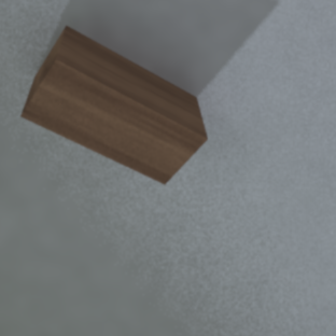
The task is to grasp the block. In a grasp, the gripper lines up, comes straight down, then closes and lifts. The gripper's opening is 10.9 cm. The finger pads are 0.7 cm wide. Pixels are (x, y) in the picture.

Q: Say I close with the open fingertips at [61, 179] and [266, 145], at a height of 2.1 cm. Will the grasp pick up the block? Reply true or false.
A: false
